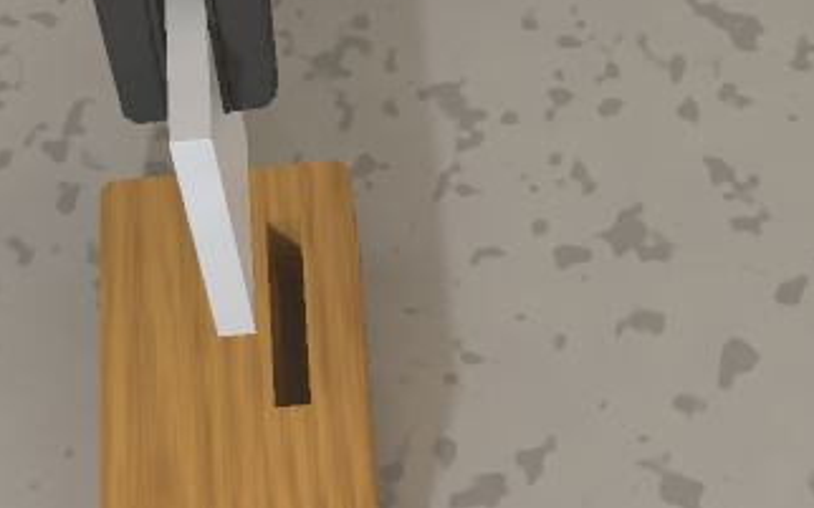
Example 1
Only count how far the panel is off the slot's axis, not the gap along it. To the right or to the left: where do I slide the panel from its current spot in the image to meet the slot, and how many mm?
To the right, 6 mm
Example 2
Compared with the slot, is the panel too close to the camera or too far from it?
Too close
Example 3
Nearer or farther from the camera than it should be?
nearer
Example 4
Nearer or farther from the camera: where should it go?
farther
